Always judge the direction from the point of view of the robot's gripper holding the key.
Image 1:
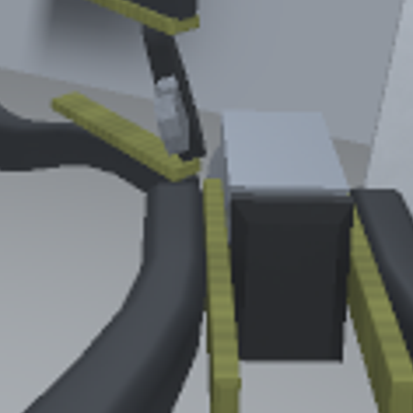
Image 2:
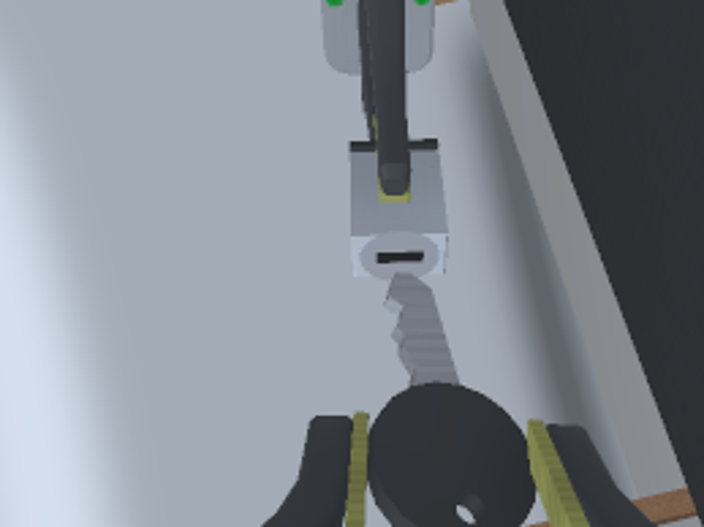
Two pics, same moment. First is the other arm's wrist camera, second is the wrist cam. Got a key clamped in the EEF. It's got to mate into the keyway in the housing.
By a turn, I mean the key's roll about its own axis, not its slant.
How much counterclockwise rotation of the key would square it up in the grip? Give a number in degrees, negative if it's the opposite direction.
+16

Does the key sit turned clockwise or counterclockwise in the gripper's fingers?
clockwise
